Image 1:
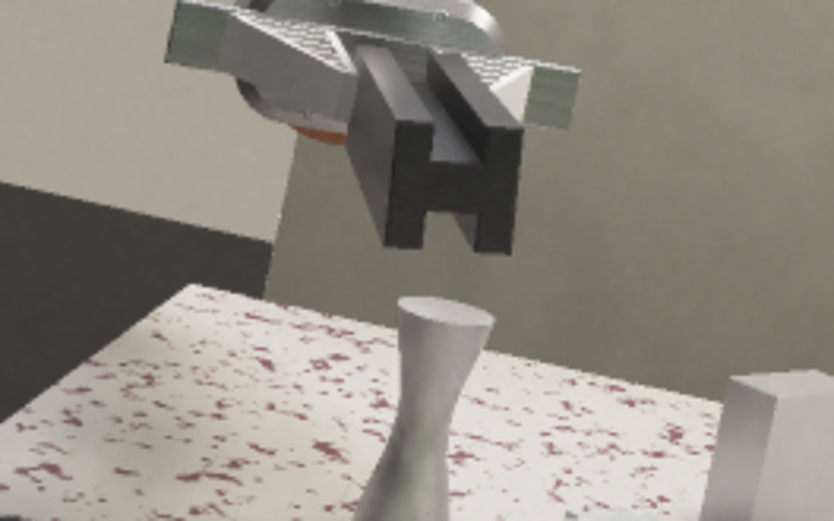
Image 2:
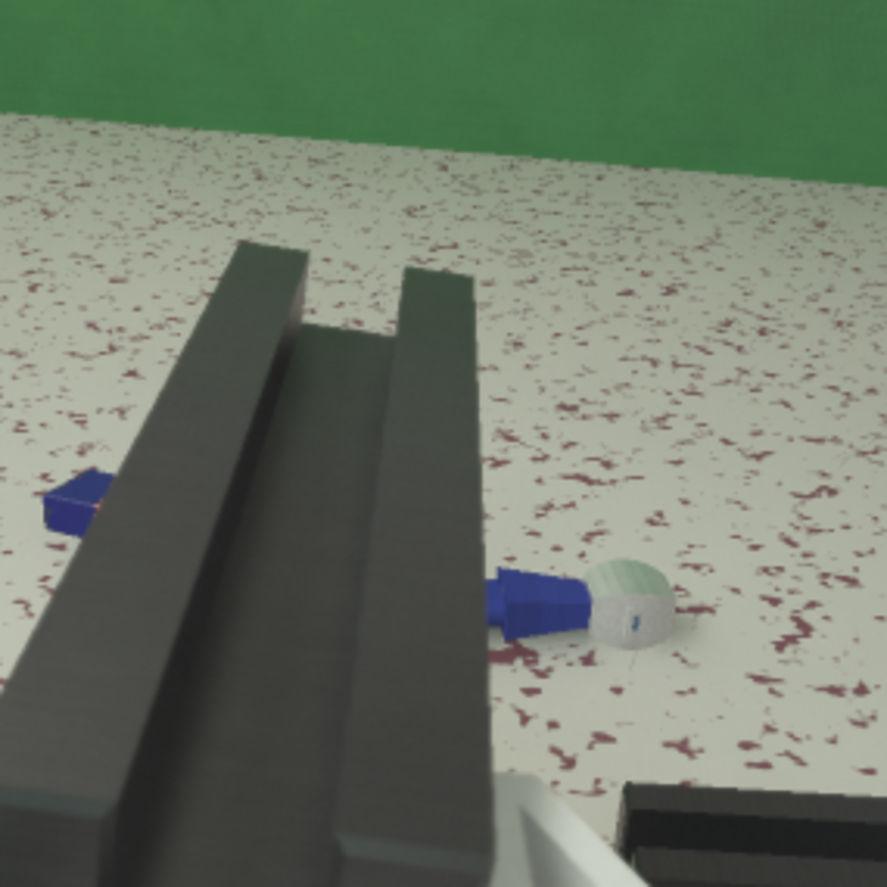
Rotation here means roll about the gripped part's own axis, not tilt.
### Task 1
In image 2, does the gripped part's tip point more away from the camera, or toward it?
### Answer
away
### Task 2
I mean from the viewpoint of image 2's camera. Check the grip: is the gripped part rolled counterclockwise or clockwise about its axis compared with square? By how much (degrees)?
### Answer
clockwise, 6 degrees
